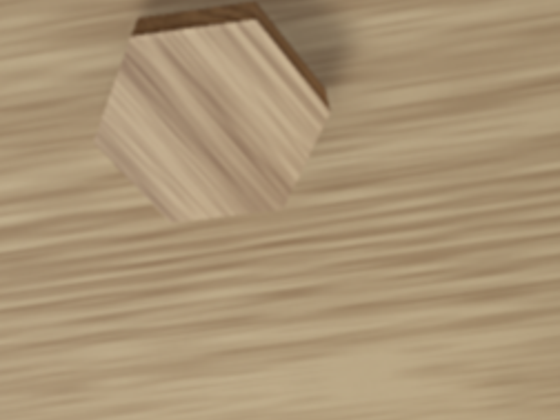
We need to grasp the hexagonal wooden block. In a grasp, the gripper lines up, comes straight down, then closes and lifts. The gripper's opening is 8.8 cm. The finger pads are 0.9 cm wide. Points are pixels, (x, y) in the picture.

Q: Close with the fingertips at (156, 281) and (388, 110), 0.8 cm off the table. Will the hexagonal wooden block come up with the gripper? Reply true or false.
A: false
